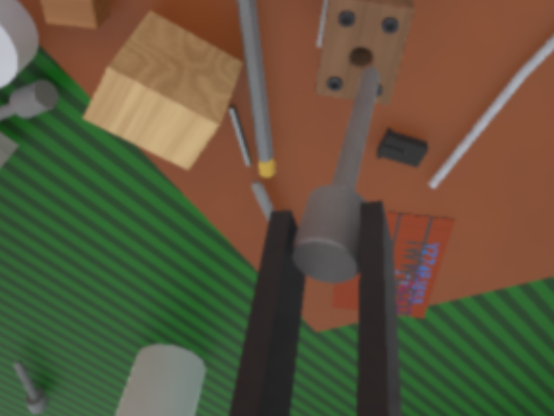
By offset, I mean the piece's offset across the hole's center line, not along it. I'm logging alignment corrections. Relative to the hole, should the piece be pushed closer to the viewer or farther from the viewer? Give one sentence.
It should be pushed closer to the viewer.
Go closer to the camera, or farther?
Closer.
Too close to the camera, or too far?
Too far.
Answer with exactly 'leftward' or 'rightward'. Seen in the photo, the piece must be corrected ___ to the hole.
leftward
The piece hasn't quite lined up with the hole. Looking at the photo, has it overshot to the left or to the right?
It has overshot to the right.
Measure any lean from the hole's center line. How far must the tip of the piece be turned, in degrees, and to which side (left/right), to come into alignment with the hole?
8 degrees, left
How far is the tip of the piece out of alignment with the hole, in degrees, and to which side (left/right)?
8 degrees, right
